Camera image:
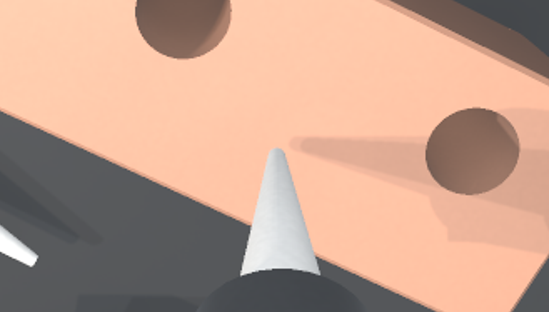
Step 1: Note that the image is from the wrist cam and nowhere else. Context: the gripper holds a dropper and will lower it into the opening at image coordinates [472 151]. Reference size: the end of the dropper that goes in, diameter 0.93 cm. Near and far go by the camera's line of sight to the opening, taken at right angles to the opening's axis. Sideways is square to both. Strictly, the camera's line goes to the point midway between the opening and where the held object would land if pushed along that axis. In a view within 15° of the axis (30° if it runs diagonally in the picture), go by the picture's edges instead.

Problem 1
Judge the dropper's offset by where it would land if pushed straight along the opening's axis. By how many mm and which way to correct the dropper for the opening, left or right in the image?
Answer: 20.0 mm right
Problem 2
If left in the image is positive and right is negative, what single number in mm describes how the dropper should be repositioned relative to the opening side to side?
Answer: -20.0 mm
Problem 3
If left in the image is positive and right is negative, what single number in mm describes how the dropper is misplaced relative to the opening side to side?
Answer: +20.0 mm
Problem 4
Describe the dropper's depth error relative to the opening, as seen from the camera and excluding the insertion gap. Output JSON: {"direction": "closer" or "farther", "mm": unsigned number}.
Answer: {"direction": "closer", "mm": 10.5}
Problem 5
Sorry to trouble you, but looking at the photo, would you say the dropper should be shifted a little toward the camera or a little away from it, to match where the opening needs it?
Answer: away
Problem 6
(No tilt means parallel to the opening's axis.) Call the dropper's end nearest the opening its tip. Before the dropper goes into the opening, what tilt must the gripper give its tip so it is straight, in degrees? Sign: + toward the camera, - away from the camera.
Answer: -5°
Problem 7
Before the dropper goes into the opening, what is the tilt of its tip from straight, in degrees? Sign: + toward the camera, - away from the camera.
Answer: +5°
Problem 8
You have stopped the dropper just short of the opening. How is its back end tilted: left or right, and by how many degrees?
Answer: Left, 6°
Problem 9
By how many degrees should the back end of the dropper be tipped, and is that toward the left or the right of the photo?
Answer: 6°, toward the right.
